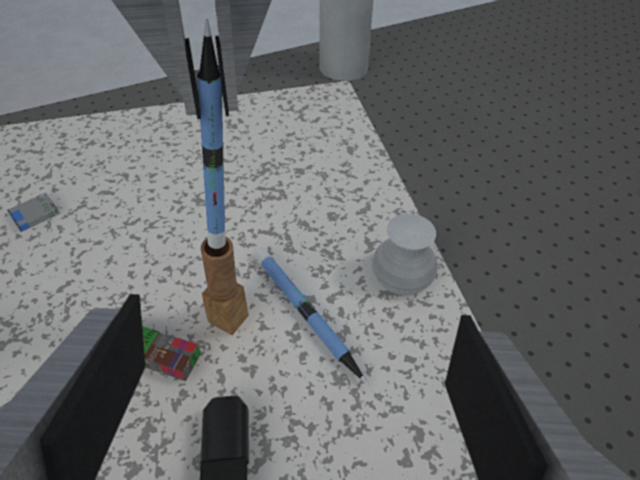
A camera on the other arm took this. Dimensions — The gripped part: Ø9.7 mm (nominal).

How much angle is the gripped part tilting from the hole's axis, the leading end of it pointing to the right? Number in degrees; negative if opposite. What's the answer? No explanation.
-3
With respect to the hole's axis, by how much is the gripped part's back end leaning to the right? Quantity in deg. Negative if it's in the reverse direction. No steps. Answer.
+3
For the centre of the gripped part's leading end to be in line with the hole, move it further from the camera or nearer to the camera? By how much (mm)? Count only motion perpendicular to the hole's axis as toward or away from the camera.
nearer, 2.8 mm
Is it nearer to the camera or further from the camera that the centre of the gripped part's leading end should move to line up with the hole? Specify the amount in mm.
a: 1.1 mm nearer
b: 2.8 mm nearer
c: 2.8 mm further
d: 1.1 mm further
b
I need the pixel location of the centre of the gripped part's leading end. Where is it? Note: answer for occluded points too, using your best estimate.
(216, 242)
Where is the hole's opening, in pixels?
(216, 247)
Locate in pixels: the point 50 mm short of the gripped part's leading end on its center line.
(213, 177)
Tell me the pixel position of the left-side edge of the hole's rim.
(204, 248)
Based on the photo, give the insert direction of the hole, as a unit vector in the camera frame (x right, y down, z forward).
[-0.06, 0.64, 0.76]
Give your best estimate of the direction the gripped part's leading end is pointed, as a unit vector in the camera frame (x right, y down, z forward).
[-0.12, 0.65, 0.75]
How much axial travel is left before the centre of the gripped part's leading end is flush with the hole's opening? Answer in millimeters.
0.4 mm
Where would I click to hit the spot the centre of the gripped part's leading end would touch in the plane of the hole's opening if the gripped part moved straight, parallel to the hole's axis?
(216, 243)
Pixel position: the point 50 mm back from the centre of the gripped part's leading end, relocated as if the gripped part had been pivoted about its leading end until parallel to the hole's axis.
(207, 178)
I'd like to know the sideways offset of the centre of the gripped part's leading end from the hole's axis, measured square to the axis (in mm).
2.8 mm
